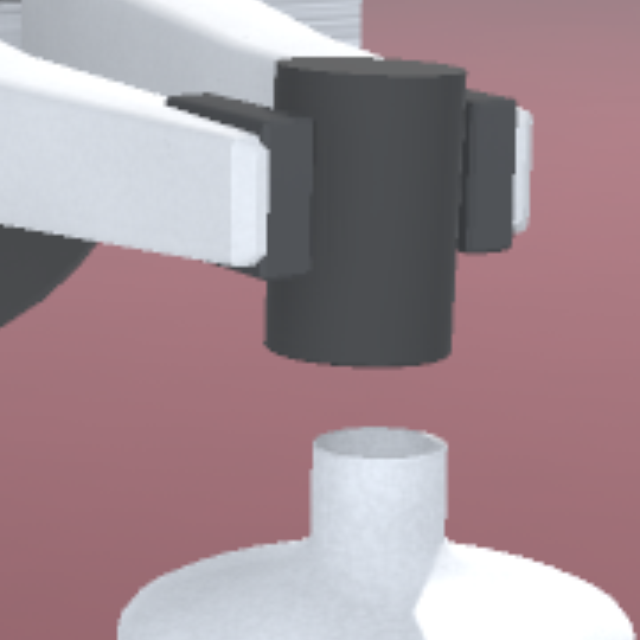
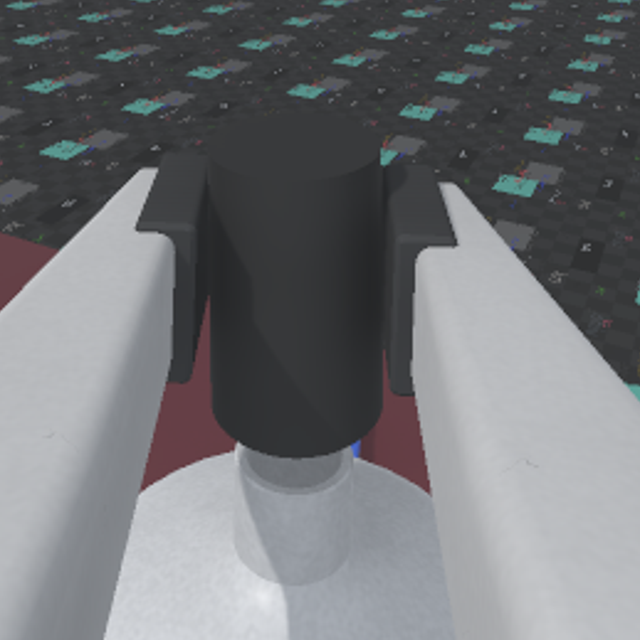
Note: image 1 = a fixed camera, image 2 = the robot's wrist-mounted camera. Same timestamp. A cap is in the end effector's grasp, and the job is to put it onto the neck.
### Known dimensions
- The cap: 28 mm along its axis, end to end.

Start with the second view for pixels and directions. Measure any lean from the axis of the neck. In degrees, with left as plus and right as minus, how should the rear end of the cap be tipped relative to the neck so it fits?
-2°
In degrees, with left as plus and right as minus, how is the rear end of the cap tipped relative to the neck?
+2°
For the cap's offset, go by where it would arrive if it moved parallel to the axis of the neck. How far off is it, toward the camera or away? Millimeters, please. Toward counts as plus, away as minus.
+3.8 mm
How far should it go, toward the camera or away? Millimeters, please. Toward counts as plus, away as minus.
-3.8 mm
